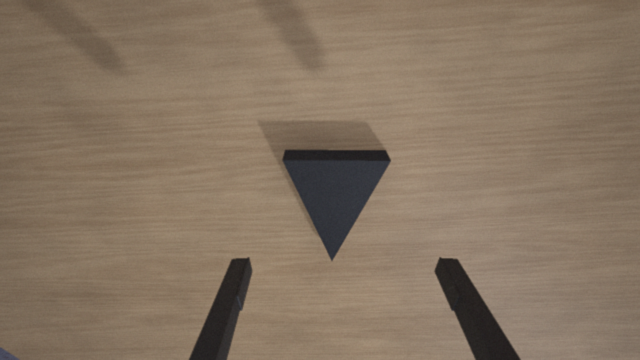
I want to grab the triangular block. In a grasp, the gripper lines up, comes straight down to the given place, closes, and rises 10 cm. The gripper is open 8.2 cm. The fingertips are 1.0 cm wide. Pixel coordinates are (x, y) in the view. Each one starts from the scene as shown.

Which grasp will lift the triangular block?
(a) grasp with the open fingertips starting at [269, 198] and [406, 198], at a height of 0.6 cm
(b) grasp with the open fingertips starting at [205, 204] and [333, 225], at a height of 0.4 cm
(a)
